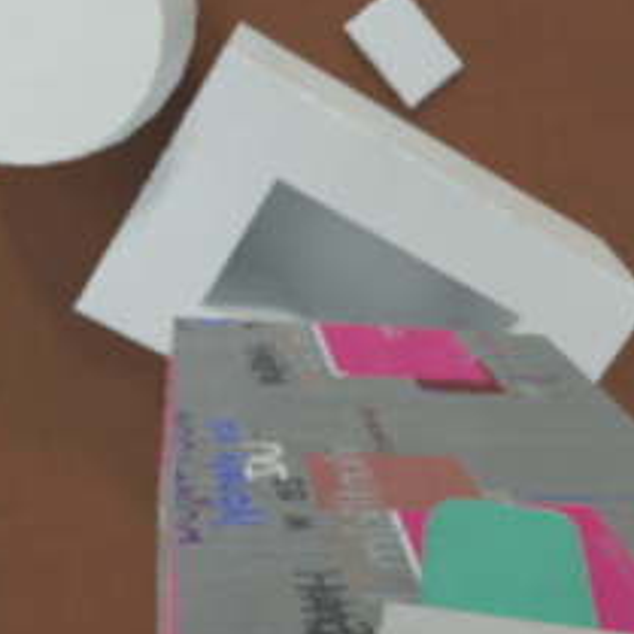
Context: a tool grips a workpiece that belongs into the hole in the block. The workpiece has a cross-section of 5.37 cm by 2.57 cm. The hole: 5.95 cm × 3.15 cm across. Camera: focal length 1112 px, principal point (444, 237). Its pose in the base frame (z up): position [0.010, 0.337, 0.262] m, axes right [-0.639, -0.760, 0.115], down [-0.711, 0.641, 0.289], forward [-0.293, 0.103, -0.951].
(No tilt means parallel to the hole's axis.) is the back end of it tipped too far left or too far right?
right

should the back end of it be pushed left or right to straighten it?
left

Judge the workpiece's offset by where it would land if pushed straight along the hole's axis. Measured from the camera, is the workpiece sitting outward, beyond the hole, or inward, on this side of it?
Inward

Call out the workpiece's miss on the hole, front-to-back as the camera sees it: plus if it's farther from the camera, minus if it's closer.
-11 mm

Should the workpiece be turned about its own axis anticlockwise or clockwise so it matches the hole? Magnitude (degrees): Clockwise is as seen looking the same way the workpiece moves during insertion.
24 deg clockwise

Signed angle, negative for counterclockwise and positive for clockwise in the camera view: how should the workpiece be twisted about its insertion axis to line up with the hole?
24°

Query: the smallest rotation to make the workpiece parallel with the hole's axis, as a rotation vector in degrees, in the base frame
[-8, 2, 0]

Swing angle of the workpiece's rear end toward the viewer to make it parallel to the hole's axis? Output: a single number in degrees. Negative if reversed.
-3

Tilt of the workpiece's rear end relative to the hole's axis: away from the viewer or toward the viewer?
toward

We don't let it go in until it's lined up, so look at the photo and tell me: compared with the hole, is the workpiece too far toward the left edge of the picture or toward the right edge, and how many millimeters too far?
Toward the left edge, 3 mm

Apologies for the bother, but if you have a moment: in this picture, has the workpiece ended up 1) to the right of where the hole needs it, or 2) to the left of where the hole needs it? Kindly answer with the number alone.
2

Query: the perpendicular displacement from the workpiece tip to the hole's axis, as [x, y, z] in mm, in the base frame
[-11.2, 4.1, 0.0]

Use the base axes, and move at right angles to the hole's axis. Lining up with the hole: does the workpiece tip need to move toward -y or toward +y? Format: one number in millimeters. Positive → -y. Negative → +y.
-4
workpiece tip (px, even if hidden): (356, 408)
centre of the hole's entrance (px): (363, 311)
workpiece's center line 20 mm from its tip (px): (381, 465)
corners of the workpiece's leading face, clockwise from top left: (179, 320), (536, 338), (514, 486), (166, 482)
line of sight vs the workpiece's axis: 24 deg
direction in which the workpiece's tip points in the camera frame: [-0.24, -0.22, 0.95]
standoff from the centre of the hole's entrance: 69 mm
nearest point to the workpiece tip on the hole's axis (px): (385, 475)
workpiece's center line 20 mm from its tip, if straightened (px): (362, 476)
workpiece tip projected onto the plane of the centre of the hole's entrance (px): (342, 261)
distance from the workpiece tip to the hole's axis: 12 mm
